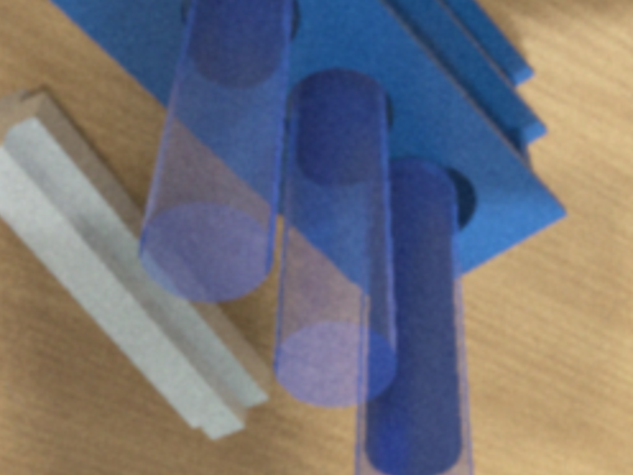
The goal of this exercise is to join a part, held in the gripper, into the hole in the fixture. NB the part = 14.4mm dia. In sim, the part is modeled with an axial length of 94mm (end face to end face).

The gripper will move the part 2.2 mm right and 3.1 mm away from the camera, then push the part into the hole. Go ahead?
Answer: Yes. It's already straight, so go ahead.
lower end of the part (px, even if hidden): (410, 191)
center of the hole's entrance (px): (425, 204)
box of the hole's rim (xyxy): [372, 162, 477, 243]
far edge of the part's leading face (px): (412, 223)
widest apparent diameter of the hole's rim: 105 px
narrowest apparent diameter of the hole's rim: 81 px
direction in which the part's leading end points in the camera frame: [-0.03, -0.55, 0.84]

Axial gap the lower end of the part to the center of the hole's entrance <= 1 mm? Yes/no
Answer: yes
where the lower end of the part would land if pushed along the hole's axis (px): (410, 190)
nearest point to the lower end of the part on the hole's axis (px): (425, 205)
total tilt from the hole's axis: 2°
